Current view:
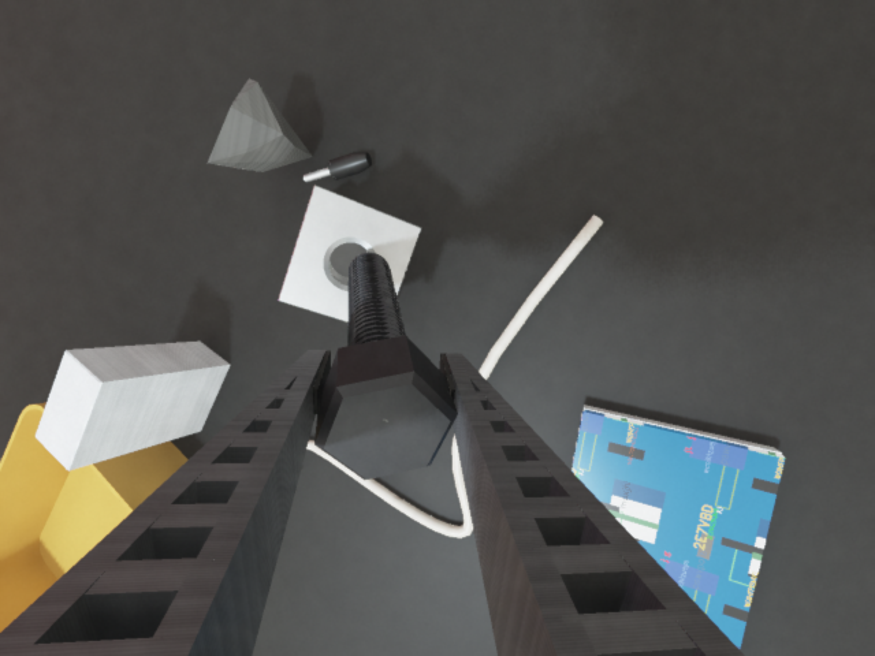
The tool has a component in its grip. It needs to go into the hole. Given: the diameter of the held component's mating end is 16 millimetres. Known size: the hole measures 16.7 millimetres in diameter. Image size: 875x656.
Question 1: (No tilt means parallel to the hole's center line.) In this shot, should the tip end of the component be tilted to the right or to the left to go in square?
It should be tilted to the left.
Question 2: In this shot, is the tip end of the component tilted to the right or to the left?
It's tilted to the right.
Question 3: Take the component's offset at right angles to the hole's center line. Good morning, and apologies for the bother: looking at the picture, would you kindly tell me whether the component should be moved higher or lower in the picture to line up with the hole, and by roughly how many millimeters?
Higher, by 2.4 mm
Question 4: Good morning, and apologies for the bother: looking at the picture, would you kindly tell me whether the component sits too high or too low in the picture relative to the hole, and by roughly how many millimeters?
Too low, by 2.4 mm
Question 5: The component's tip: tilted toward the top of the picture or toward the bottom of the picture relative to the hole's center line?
up
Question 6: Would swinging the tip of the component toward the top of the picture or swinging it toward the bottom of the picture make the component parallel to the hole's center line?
down
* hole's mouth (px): (351, 264)
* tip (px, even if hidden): (369, 271)
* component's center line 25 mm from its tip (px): (372, 298)
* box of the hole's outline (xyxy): [328, 242, 373, 286]
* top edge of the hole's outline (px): (350, 242)
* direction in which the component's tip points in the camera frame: [-0.18, -0.47, 0.86]
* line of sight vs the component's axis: 21°
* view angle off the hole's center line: 6°
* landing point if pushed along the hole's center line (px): (369, 270)
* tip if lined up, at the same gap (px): (351, 265)
